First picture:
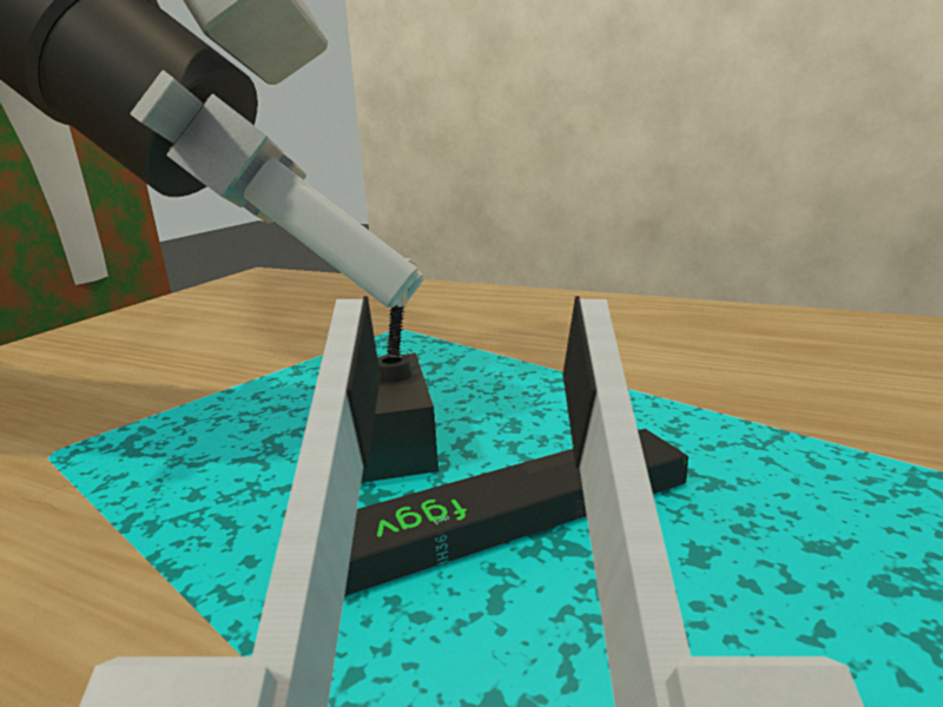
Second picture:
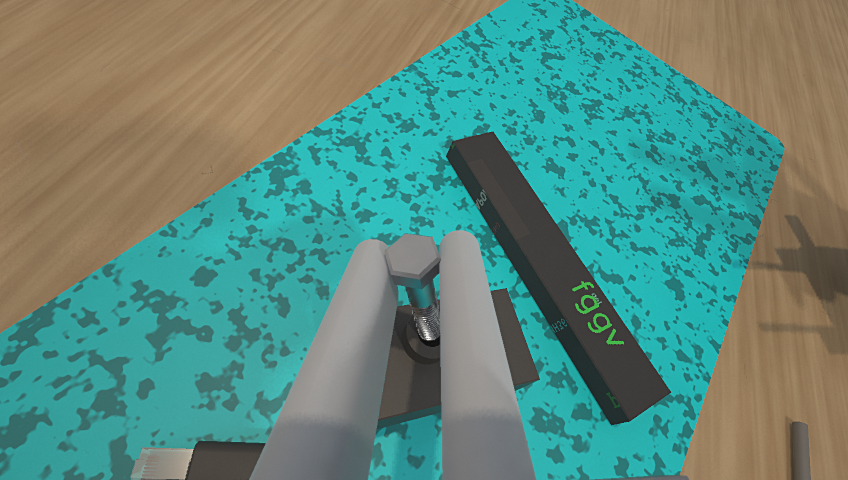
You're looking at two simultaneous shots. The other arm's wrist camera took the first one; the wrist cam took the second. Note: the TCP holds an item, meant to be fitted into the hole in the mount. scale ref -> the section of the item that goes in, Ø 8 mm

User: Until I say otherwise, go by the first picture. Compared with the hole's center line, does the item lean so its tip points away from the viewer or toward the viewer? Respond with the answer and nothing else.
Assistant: toward
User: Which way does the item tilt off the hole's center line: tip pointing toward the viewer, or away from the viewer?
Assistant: toward
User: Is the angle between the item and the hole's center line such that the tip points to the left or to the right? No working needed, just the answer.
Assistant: left
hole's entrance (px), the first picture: (391, 360)
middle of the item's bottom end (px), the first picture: (393, 356)
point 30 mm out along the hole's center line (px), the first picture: (385, 295)
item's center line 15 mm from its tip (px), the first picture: (395, 323)
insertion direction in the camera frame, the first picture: [0.04, 0.93, 0.36]
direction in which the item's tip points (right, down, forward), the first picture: [-0.08, 1.00, 0.02]
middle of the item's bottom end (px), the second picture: (430, 329)
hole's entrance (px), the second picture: (431, 333)
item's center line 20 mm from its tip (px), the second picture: (423, 300)
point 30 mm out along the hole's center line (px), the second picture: (460, 298)
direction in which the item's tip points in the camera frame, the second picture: [0.11, 0.58, 0.80]
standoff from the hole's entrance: 1.5 mm
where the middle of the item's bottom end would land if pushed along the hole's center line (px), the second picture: (429, 331)
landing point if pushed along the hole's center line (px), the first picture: (393, 359)
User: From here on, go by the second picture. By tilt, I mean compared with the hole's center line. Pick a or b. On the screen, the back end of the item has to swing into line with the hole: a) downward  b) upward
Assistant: a
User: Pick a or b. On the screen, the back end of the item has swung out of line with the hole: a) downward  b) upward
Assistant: b
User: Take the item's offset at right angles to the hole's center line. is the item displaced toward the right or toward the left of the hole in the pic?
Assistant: toward the left
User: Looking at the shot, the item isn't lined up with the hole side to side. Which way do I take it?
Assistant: Right
